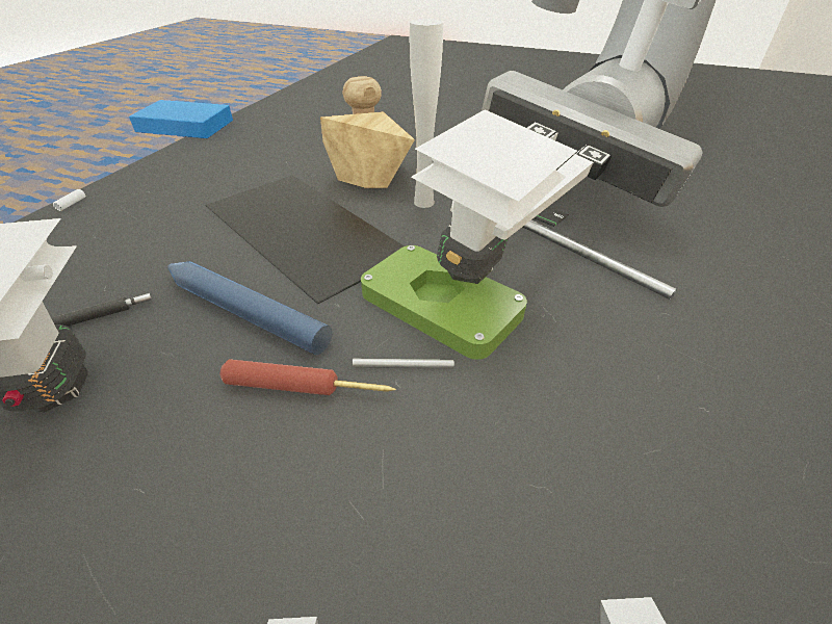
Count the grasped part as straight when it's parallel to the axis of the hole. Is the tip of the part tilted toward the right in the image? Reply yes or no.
no
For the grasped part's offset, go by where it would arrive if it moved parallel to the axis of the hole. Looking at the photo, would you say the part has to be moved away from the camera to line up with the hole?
No
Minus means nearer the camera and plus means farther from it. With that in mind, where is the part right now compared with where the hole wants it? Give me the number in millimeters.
+9 mm
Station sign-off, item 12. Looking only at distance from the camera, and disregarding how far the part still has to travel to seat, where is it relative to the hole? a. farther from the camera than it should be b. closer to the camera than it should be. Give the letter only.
a
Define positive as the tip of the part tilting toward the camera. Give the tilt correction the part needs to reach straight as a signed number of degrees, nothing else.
5
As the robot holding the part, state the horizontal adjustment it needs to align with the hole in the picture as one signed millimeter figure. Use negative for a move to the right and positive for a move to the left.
+16 mm
